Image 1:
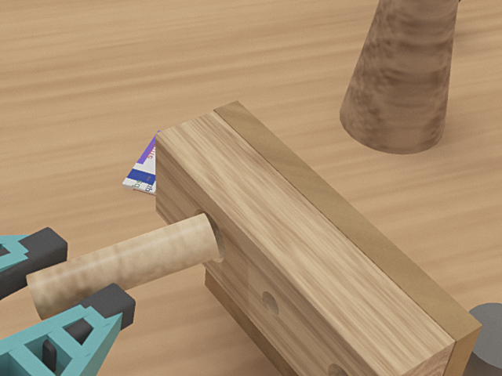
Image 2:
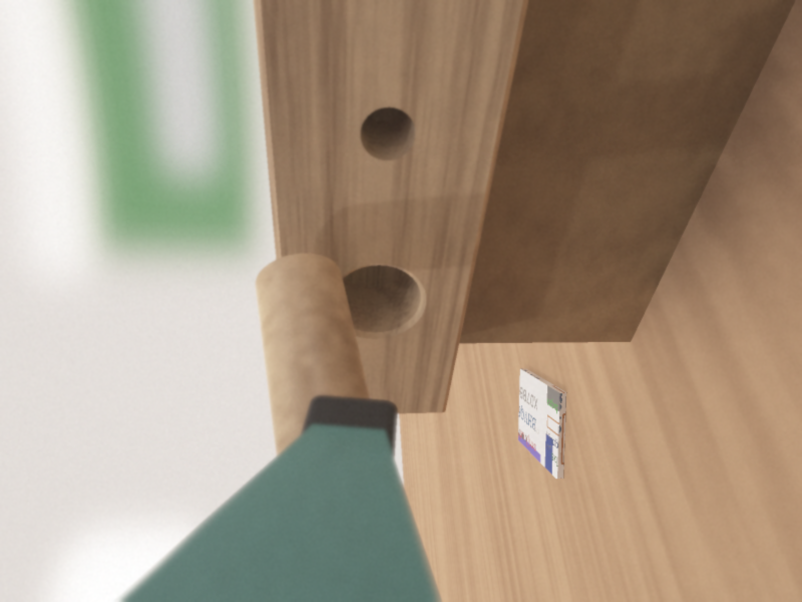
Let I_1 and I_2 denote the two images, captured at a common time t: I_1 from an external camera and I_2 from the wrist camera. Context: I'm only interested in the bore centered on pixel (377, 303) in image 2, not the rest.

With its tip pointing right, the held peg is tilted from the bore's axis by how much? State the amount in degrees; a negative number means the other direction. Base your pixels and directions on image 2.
-10.1
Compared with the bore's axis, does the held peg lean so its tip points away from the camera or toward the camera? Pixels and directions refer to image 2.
Toward
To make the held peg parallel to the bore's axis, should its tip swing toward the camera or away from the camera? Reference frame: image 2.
Away
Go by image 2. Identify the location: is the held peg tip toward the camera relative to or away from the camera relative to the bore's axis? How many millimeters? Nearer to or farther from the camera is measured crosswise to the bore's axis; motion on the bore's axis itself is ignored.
Toward, 8.2 mm
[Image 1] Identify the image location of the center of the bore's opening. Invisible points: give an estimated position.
(209, 235)
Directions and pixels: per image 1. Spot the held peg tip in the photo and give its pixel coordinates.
(211, 235)
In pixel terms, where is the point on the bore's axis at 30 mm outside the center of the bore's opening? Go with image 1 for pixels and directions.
(99, 286)
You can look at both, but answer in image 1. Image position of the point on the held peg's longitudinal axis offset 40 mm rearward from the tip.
(40, 295)
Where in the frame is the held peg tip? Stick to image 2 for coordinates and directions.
(298, 281)
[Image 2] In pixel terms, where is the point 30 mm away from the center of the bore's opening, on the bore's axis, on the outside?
(394, 495)
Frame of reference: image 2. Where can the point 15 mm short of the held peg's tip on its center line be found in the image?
(318, 389)
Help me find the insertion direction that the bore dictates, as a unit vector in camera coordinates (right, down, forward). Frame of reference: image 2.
[-0.09, -0.64, 0.76]
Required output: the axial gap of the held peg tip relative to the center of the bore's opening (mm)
5.3 mm
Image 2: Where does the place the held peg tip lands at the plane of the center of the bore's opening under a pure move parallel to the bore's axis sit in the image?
(301, 256)
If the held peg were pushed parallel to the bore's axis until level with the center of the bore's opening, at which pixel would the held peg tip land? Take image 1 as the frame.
(230, 226)
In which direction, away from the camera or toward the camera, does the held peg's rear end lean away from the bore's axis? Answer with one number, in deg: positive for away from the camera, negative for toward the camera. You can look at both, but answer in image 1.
17.3
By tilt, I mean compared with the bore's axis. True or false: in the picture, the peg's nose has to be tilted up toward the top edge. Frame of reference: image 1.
True
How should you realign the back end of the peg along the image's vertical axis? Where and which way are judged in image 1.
Tilt it down
